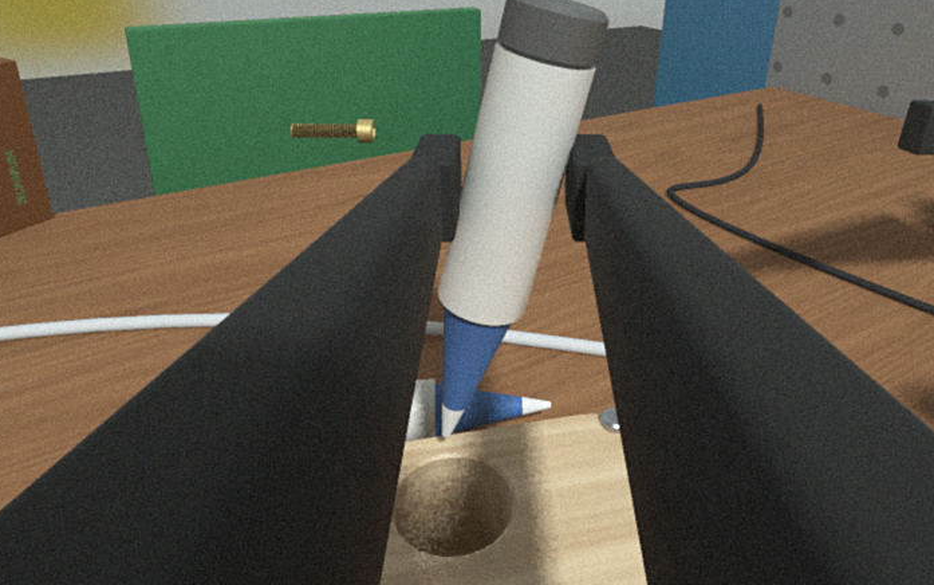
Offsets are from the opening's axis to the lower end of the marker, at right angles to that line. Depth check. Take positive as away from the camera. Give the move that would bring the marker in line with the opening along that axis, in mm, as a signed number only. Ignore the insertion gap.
-11
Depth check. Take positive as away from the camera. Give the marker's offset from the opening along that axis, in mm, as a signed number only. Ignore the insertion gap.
+11
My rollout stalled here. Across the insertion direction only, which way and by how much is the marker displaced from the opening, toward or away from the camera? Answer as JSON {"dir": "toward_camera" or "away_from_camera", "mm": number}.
{"dir": "away_from_camera", "mm": 11}
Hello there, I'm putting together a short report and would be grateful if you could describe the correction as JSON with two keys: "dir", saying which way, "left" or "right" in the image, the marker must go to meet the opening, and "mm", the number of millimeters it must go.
{"dir": "right", "mm": 1}
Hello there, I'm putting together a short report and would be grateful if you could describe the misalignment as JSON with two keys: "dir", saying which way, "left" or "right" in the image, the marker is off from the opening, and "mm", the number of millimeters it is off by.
{"dir": "left", "mm": 1}
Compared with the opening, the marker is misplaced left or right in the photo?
Left
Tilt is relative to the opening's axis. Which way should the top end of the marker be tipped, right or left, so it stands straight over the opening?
It should be tipped left.
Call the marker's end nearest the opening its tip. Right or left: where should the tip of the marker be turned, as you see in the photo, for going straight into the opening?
right
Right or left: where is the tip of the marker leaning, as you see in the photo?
left
